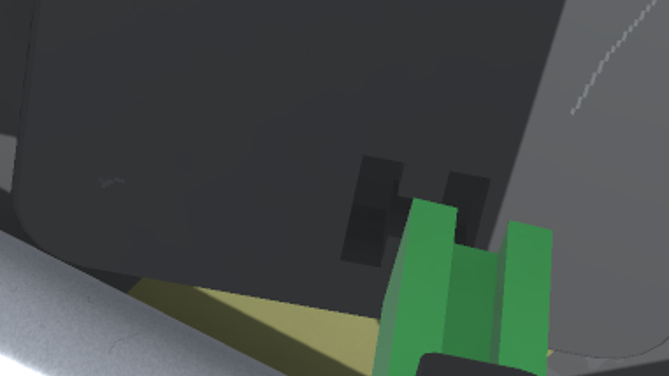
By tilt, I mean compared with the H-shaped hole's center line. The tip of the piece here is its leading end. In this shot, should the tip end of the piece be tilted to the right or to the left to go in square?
It should be tilted to the left.

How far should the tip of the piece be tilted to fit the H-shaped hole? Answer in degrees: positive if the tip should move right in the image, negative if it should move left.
-2.6°

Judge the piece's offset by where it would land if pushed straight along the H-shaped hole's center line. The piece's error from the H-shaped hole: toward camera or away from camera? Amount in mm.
Toward camera, 6.6 mm.

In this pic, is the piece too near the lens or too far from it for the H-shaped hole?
Too near

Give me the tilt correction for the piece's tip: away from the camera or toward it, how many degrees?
Away from the camera, 4.5°

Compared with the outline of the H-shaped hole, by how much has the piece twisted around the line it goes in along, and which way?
Clockwise, 2.0°.

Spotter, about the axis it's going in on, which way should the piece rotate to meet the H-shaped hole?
Counterclockwise

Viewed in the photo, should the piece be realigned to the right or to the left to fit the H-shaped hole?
Left

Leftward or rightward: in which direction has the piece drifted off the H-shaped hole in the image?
Rightward

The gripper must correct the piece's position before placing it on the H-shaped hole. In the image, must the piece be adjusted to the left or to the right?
To the left
